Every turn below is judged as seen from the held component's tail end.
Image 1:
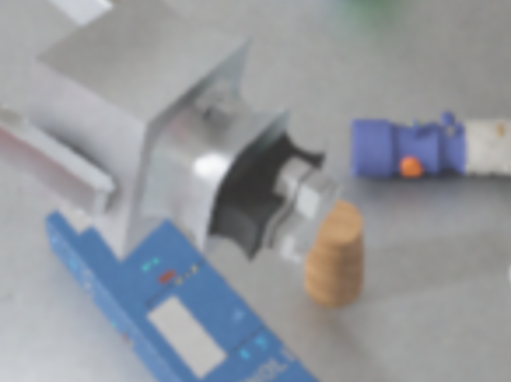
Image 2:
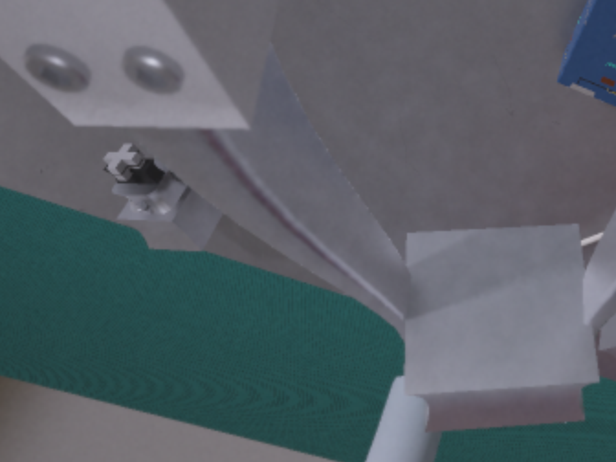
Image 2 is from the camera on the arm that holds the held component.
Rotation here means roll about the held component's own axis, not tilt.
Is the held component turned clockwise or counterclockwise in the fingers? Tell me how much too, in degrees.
counterclockwise, 6°

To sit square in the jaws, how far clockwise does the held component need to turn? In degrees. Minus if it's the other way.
6
